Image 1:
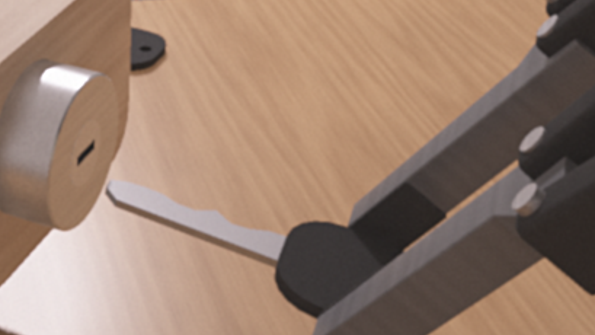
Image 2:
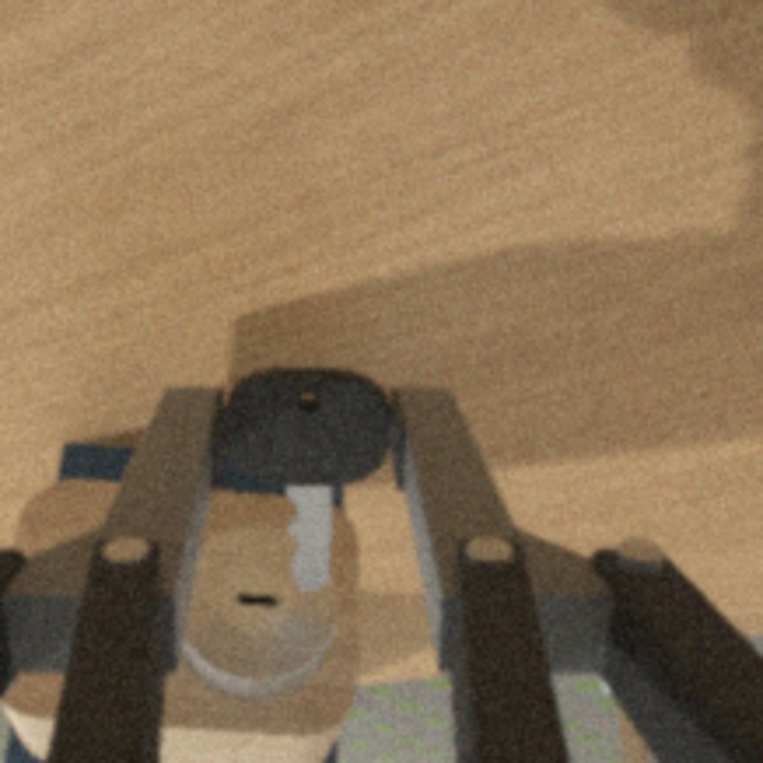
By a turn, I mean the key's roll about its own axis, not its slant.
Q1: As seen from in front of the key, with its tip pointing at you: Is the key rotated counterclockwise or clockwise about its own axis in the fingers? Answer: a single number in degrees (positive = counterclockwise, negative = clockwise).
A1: 1
